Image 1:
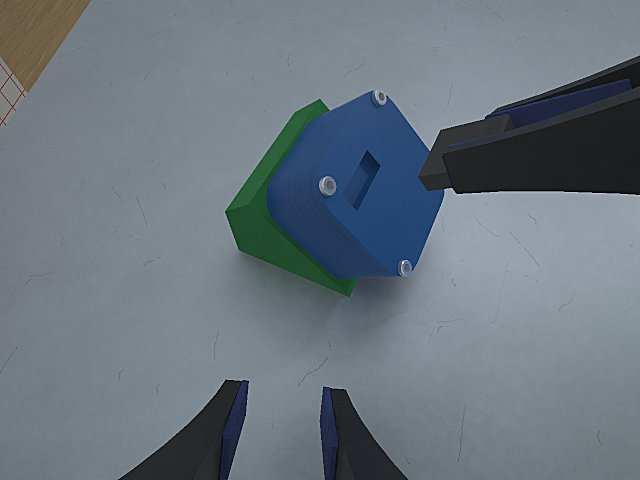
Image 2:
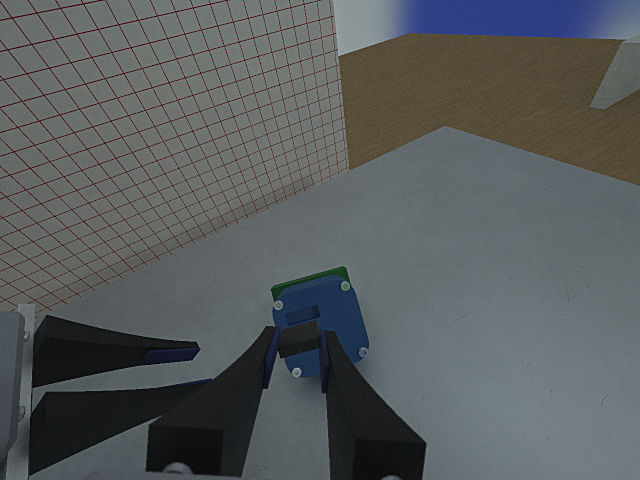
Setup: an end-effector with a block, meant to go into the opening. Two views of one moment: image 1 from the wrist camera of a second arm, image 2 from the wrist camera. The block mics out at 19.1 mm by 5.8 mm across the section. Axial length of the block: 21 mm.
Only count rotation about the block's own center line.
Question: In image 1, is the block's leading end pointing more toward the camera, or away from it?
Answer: away

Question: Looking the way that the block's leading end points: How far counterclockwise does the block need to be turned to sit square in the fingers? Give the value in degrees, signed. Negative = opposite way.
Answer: -21

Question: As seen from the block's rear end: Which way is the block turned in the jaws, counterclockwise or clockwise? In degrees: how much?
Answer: counterclockwise, 21 degrees

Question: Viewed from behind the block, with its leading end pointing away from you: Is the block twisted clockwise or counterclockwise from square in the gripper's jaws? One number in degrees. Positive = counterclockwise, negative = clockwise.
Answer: 21
